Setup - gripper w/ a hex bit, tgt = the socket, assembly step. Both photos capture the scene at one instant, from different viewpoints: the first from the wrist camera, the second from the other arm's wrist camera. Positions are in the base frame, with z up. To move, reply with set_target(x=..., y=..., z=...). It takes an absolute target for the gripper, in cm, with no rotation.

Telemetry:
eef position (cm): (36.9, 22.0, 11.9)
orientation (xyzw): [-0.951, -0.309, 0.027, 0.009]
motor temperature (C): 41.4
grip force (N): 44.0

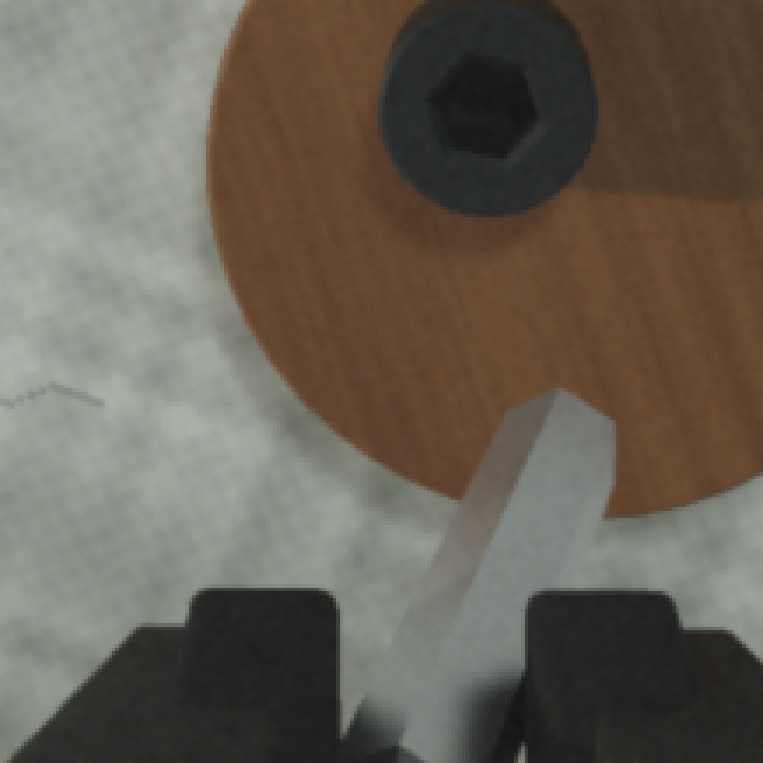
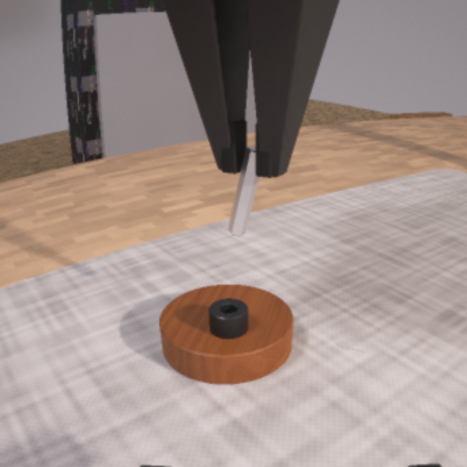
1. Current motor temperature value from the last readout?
41.4 C
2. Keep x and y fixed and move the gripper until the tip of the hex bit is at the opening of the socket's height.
set_target(x=36.9, y=22.0, z=9.4)
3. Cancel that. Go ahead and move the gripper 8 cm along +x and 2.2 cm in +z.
set_target(x=44.9, y=22.0, z=14.1)
